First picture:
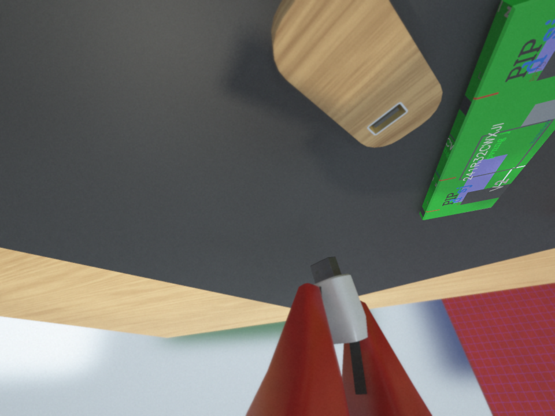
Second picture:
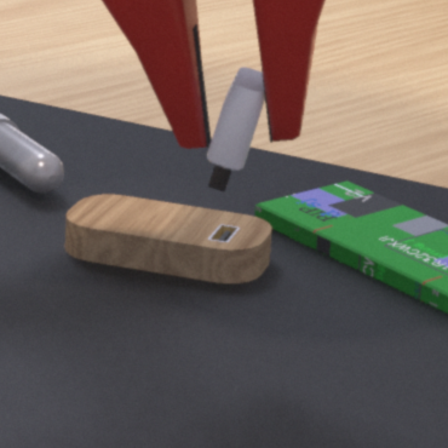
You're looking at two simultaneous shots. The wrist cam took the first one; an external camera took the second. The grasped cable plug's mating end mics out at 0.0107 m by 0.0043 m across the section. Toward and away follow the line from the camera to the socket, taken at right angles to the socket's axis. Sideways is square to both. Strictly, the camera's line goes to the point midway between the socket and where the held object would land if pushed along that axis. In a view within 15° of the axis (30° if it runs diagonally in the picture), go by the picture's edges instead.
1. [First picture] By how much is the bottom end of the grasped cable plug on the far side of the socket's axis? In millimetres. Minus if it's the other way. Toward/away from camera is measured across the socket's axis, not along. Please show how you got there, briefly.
The first picture: leading end at (322,261), socket at (386,119)
The second picture: leading end at (219,181), socket at (224,233)
Let g be the gap along the axis, d the offset away from the first picture's camera, and s the offset to the right in the first picture
s ≈ -34.9 mm
In the first picture it looks 33.9 mm out along the axis: 0.69 g + 0.7 d + 0.2 s = 33.9
In the second picture it looks 12.4 mm out along the axis: 0.93 g - 0.24 d + 0.28 s = 12.4
Solving: g = 31.0 mm, d = 27.8 mm
Answer: 27.8
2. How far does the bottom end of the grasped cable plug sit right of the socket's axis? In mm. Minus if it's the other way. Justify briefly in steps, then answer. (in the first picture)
Leading end at (322,261), socket at (386,119)
Gap along the axis ≈ 31.1 mm
Pushed straight in, it lands at (310,197)
Its miss has a component of 93.2 px left
Scale that way ≈ 2.67 px/mm
Offset = 93.2 / 2.67 = 34.9 mm
Answer: -34.9
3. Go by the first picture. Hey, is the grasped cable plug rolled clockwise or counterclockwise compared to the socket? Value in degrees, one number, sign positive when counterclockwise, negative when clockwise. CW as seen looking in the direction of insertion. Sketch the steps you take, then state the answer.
Across its leading end, its midline runs from (313,265) to (331,256)
Matched to the socket, that would run from (312,265) to (333,256)
So it's rolled about 10° counterclockwise
Answer: 10
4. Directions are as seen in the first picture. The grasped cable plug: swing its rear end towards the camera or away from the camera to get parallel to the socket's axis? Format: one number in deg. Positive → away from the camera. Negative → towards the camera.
-13
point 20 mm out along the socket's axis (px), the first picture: (410,163)
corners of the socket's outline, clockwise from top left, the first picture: (368,127), (399,103), (406,111), (375,134)
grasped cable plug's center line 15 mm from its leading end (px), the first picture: (335,301)
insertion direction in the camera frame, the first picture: [-0.07, -0.82, 0.57]
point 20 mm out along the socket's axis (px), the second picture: (228,163)
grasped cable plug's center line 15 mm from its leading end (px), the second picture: (236,126)
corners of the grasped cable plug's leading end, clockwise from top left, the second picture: (213,170), (230,175), (224,192), (207,187)
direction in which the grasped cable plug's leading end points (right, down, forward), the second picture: [-0.29, 0.91, 0.29]
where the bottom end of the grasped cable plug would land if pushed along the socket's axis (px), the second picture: (211,300)
